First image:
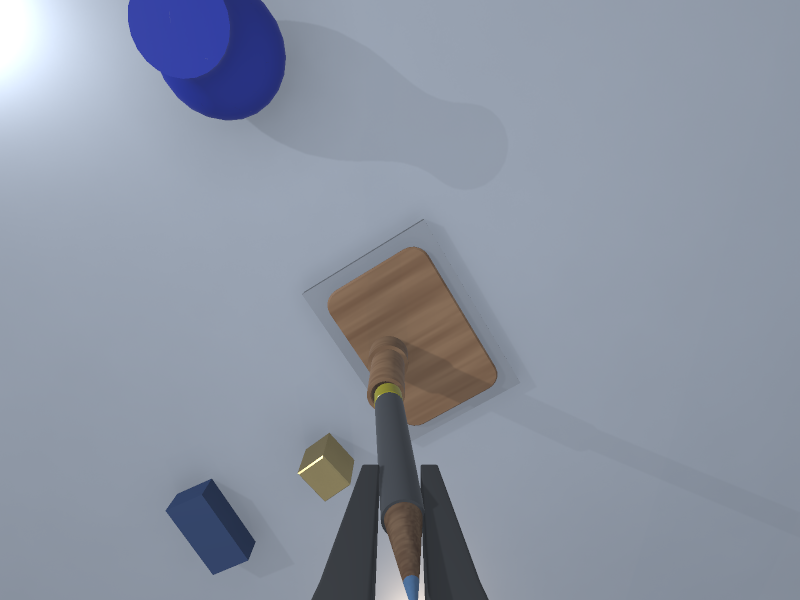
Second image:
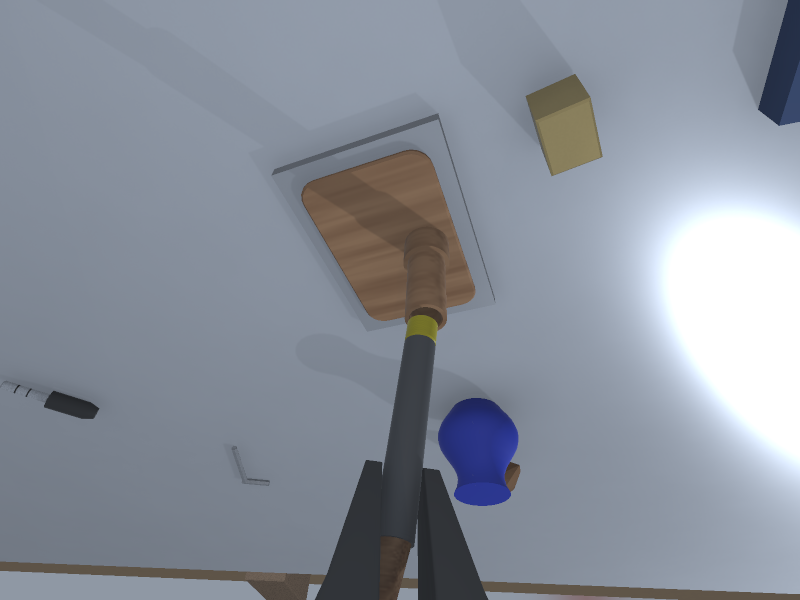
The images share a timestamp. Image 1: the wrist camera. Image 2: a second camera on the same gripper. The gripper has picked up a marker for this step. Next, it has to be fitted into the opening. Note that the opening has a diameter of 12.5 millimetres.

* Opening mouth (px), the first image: (385, 395)
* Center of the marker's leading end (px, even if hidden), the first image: (387, 395)
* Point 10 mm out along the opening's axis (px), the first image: (385, 406)
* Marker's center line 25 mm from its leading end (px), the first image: (391, 422)
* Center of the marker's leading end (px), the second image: (422, 323)
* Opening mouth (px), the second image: (425, 319)
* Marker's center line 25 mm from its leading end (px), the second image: (415, 376)
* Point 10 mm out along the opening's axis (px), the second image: (425, 338)
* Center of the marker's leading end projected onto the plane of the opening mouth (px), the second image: (422, 320)
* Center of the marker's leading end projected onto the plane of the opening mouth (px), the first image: (388, 393)
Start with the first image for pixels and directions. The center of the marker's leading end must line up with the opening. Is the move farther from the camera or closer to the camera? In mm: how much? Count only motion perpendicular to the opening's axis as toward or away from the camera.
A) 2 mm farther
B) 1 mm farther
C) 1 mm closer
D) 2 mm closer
B
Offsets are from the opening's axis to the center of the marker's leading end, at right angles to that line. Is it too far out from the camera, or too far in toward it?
Too far in toward the camera, 1 mm.
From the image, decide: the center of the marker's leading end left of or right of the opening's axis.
Right
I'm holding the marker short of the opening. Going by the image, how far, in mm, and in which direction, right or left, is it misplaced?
1 mm, right
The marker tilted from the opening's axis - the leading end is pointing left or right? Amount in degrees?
4 degrees left
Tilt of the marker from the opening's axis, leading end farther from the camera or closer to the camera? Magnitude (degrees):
4 degrees farther
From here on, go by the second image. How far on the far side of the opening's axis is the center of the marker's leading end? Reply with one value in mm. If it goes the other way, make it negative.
1
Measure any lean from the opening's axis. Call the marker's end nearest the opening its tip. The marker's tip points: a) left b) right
b
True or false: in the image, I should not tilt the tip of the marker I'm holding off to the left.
False
